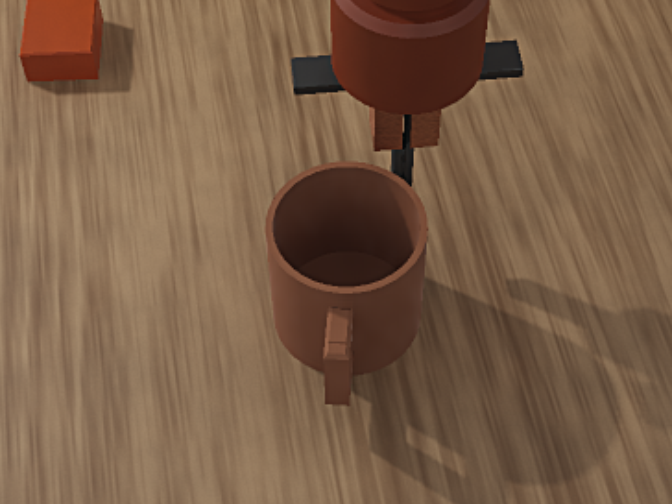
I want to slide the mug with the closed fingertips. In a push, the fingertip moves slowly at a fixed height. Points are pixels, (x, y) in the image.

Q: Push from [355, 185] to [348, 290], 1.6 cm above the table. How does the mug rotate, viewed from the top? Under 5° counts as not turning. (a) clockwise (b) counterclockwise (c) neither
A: c
